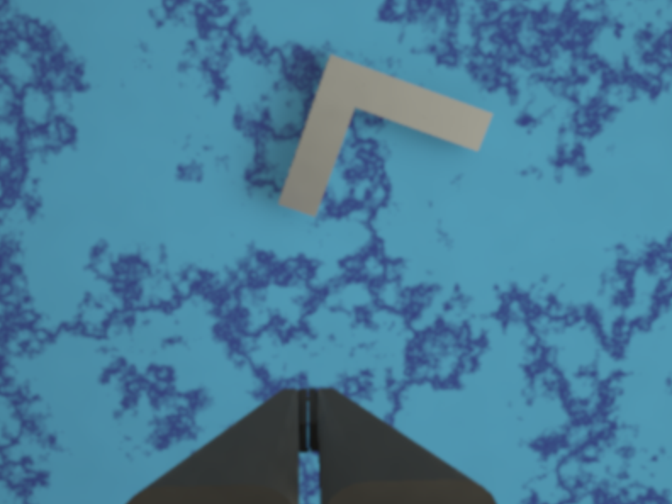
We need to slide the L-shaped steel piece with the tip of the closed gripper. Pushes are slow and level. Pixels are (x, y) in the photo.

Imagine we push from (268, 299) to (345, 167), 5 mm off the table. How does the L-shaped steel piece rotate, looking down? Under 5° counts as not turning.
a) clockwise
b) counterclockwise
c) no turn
c
